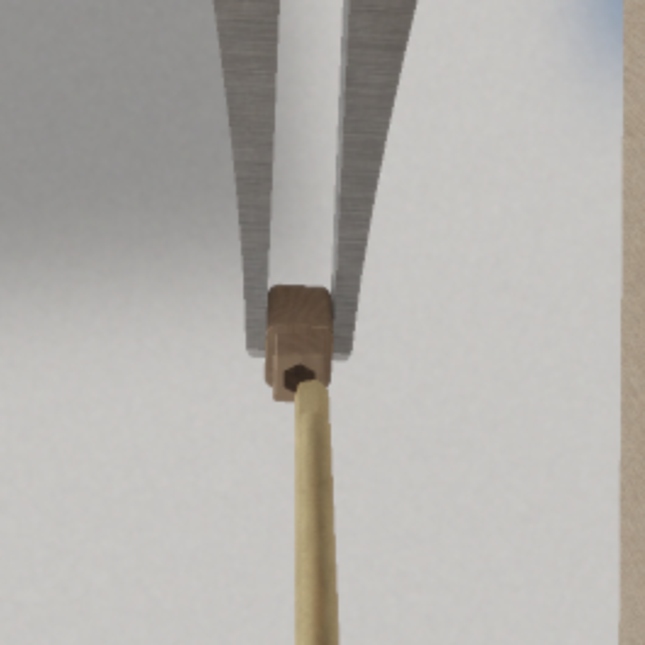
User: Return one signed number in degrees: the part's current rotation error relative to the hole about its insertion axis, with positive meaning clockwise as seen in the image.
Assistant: 13
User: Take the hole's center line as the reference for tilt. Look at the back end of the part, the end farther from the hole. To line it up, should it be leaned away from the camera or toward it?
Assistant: Toward it
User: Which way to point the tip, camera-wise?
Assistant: Away from the camera.
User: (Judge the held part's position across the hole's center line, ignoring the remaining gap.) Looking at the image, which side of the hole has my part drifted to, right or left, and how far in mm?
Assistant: Right, 1.9 mm
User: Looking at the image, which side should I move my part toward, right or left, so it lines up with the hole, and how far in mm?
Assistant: Left, 1.9 mm
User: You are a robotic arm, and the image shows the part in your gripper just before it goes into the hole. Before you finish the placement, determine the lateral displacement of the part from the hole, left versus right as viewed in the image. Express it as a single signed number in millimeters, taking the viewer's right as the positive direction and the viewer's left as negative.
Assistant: +1.9 mm
